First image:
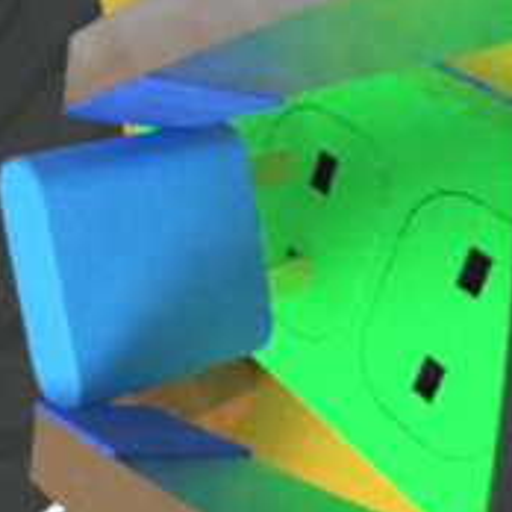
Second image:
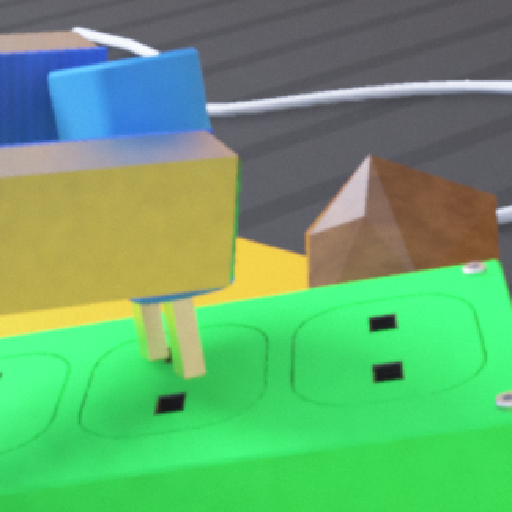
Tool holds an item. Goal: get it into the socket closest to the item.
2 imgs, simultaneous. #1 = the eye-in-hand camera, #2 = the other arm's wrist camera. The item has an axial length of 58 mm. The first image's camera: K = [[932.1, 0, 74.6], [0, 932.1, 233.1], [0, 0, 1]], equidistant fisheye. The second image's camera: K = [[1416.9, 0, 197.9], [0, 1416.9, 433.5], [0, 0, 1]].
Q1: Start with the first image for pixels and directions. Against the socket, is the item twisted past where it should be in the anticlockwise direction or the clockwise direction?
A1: anticlockwise
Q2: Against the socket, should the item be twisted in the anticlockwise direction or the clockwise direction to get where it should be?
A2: clockwise
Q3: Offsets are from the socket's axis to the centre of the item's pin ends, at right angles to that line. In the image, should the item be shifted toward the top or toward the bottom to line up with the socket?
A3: Toward the bottom
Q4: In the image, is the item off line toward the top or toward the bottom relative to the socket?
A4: Toward the top
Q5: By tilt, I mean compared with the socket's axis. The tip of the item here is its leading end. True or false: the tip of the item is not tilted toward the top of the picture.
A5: False
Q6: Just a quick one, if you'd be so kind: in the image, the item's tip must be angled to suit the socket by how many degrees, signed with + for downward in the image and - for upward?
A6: +11°
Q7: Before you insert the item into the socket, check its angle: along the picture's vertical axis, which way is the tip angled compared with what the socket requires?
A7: Up
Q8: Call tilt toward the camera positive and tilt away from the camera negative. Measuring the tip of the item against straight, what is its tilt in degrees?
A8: +6°
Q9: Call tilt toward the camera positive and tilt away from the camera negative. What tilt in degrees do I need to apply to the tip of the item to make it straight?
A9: -6°
